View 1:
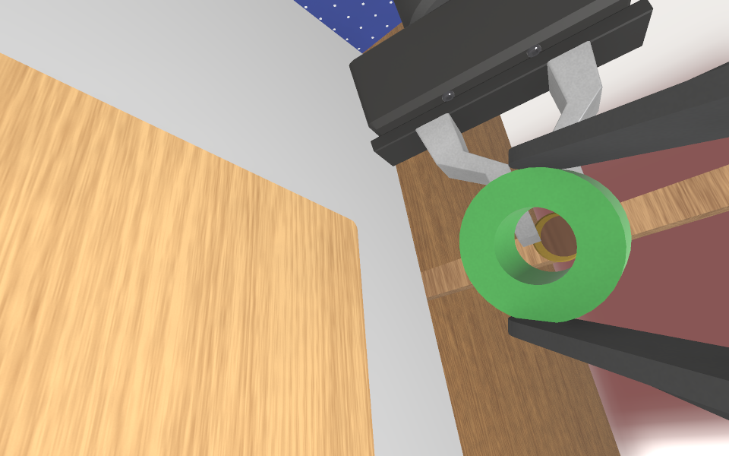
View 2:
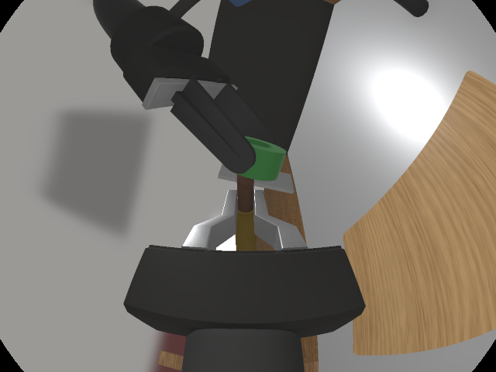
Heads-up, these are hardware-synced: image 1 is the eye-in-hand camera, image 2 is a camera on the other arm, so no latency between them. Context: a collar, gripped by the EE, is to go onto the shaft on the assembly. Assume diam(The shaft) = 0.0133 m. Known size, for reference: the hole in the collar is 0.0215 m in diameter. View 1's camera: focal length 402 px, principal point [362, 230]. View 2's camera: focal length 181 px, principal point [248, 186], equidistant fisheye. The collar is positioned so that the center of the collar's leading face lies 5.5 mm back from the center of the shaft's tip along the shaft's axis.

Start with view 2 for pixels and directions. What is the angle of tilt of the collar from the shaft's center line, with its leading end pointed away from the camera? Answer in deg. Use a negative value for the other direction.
-2
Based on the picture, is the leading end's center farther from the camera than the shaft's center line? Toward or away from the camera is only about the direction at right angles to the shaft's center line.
no
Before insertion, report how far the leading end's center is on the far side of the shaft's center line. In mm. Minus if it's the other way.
-0.8
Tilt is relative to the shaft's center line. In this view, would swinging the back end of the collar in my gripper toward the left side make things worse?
No
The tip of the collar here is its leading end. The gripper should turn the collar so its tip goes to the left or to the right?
So the tip goes to the right.
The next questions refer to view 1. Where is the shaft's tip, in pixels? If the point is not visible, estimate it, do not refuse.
[563, 235]
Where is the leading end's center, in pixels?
[549, 237]
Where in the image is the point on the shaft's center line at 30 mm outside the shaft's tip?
[569, 234]
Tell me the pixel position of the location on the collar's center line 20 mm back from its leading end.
[533, 246]
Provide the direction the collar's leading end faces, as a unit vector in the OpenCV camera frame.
[0.60, -0.10, 0.80]
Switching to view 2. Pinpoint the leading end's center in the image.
[250, 168]
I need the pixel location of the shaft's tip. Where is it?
[245, 175]
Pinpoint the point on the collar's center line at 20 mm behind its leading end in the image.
[257, 143]
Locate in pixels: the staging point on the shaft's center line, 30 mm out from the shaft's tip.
[245, 136]
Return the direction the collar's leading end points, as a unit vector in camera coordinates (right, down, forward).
[-0.25, 0.89, 0.38]
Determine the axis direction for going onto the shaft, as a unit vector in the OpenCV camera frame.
[0.00, 0.90, 0.43]
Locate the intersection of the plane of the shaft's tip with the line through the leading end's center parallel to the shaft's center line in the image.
[250, 175]
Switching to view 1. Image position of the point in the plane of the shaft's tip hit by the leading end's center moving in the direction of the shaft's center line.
[549, 238]
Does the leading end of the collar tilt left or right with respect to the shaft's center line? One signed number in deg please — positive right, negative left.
13
